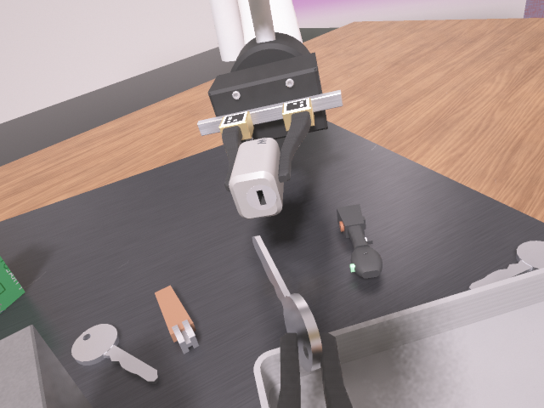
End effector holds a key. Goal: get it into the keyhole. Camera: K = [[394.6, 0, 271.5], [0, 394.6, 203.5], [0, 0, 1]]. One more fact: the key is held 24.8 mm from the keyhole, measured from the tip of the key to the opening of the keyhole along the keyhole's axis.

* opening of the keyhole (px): (261, 197)
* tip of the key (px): (254, 238)
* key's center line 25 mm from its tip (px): (277, 284)
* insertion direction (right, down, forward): [0.06, -0.57, 0.82]
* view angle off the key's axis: 44 degrees
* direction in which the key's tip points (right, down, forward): [-0.34, -0.56, 0.76]
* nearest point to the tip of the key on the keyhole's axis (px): (256, 233)
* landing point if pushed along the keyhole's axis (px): (260, 202)

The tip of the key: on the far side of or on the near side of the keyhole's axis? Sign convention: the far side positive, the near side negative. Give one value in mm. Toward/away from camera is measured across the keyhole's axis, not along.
2.4

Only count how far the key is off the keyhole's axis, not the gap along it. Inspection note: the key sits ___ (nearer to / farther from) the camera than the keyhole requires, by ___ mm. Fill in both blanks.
Farther from, 2.4 mm

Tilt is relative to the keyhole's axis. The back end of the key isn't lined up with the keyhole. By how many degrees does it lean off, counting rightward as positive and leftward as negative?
+23°

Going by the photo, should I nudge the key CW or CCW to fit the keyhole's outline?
Nudge it 14° CCW.

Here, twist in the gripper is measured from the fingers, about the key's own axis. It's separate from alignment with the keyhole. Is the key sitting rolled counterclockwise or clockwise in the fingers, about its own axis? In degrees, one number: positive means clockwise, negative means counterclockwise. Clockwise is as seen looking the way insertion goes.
1
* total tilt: 23 degrees
